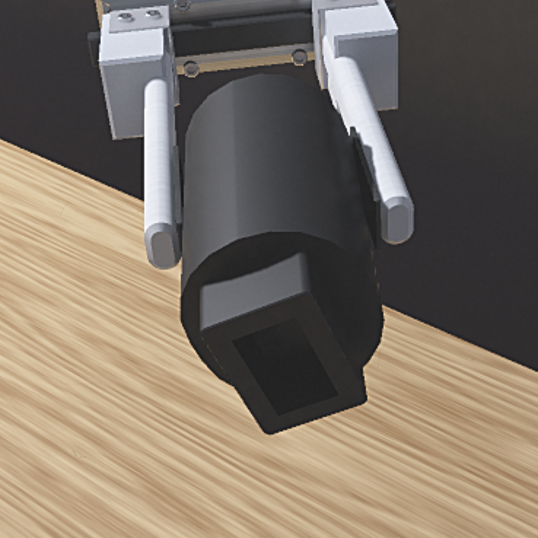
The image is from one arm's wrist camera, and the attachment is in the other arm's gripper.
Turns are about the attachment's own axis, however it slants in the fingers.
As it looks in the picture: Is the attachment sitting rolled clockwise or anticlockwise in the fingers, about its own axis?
anticlockwise

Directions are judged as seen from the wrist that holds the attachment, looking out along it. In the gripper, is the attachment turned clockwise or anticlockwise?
clockwise

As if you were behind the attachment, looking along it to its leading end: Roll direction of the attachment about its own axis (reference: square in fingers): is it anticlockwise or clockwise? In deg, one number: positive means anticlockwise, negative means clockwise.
-20
